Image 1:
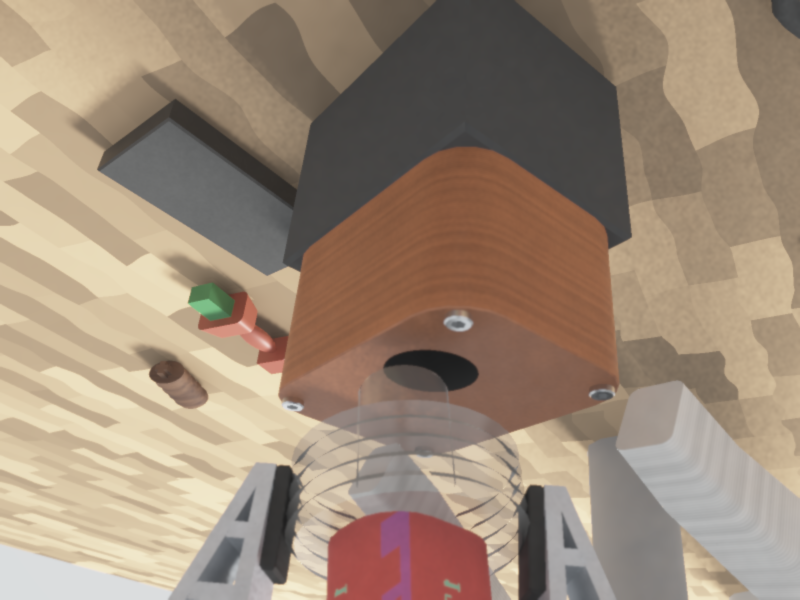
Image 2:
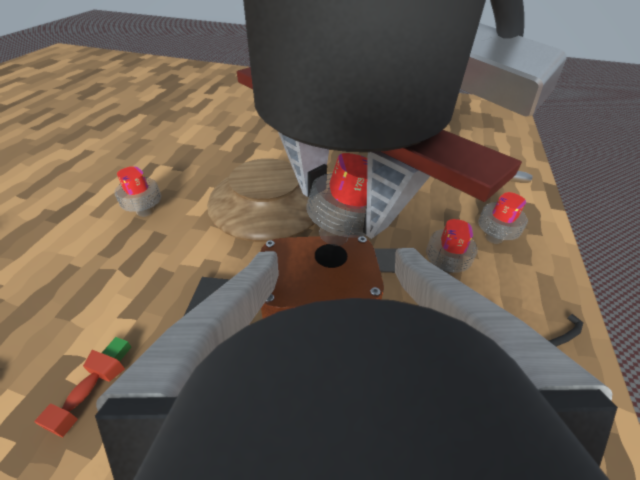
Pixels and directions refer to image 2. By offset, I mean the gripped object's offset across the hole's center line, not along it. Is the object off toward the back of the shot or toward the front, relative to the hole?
Toward the back
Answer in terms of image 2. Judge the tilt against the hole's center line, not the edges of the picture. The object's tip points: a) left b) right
a
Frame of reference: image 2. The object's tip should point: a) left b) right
b
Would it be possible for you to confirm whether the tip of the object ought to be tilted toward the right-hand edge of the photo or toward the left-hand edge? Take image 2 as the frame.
It ought to be tilted toward the right-hand edge.
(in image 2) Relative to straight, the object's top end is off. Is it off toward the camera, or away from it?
away
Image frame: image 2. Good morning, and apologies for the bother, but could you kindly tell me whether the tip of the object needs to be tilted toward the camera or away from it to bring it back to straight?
Away
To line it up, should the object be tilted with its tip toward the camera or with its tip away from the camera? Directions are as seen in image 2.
Tilt it 5° with its tip away from the camera.
